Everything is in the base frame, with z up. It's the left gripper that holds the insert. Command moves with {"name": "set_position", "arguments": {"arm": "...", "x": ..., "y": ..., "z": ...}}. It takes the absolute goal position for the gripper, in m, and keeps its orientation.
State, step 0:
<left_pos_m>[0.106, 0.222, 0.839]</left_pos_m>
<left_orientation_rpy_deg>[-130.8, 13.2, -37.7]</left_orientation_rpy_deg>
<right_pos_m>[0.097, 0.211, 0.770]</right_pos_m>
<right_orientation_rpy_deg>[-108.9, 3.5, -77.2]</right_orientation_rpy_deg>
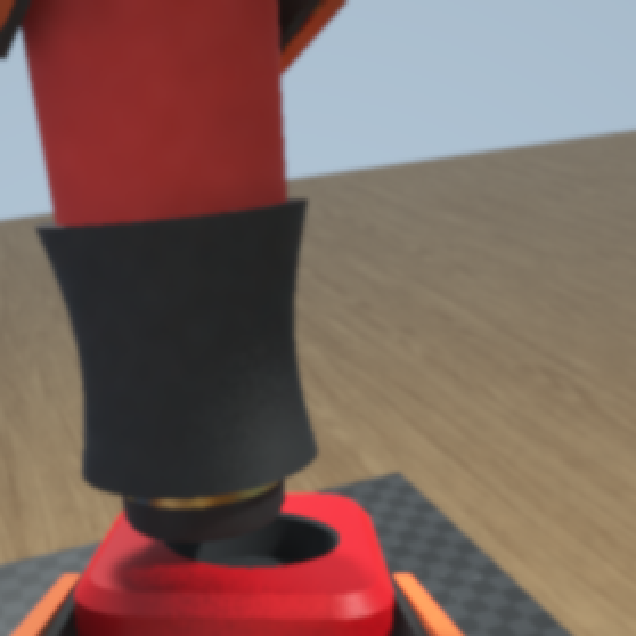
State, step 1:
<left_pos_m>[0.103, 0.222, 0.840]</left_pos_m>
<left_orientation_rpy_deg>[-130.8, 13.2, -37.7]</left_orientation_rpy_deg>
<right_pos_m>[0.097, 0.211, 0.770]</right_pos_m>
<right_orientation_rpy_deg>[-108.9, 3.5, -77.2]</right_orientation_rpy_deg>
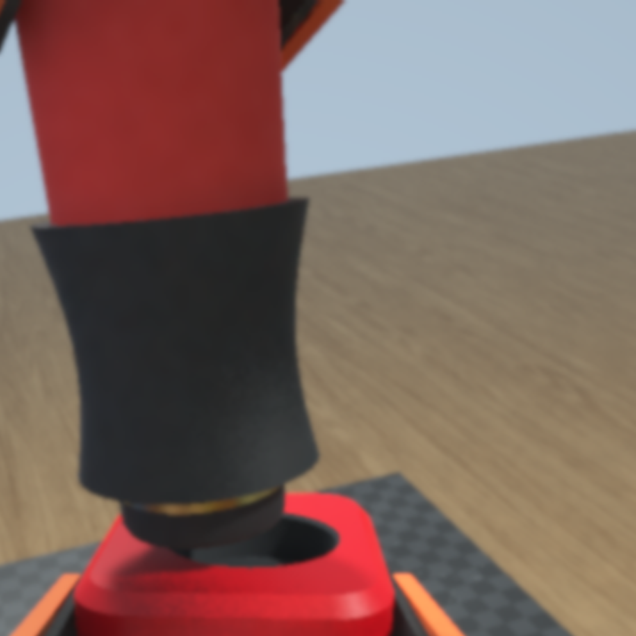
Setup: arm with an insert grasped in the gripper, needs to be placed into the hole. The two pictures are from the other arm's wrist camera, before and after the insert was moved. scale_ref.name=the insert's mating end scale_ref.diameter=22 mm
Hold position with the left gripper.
{"name": "set_position", "arguments": {"arm": "left", "x": 0.103, "y": 0.222, "z": 0.840}}

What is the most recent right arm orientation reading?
[-108.9, 3.5, -77.2]
